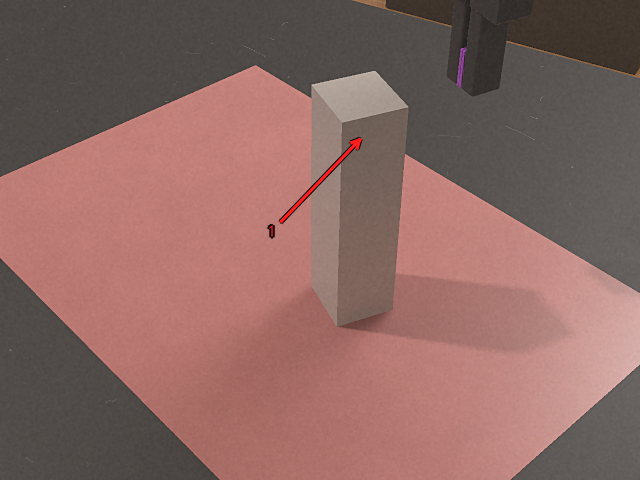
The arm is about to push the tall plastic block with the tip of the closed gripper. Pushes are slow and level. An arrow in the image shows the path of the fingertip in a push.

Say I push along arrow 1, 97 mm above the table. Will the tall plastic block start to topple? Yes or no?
Yes
